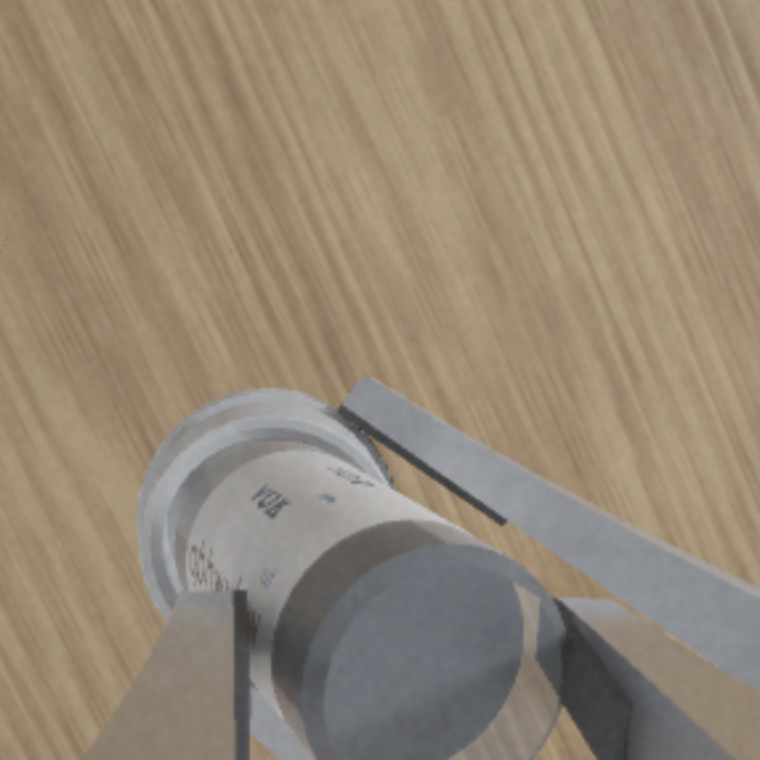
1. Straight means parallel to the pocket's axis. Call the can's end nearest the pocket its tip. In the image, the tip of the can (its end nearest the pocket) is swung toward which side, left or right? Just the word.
left
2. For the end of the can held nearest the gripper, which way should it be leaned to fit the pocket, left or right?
left
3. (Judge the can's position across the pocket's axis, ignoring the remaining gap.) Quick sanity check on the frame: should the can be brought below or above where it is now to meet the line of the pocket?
Below
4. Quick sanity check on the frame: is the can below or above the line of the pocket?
Above
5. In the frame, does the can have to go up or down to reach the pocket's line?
It has to go down in the frame.
